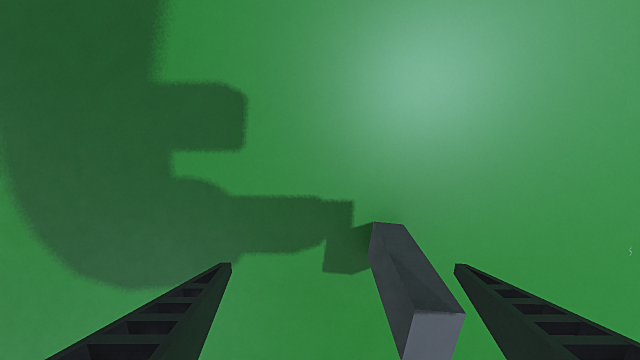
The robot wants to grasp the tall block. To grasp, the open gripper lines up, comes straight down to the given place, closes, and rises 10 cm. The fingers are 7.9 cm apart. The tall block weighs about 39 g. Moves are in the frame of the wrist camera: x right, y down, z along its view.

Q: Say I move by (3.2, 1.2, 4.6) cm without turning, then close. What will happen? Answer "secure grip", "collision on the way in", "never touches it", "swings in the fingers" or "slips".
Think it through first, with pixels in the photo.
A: Open fingertips: (322, 261) and (471, 262)
Their height above the table: 4.0 cm
Way in: clear.
The fingers overlap it by 3.8 cm from their tips.
Width at the pads: 2.1 cm
Once gripped, the pads press on it head-on.
Weight: about 39 g
Center of mass: (402, 277), 1.0 cm horizontally from the middle of where it's gripped
The pads can hold that.
Answer: secure grip

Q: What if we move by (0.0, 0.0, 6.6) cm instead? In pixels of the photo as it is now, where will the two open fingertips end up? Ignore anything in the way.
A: (268, 231) and (399, 232)

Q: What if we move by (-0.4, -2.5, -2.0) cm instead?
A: (192, 201) and (477, 204)
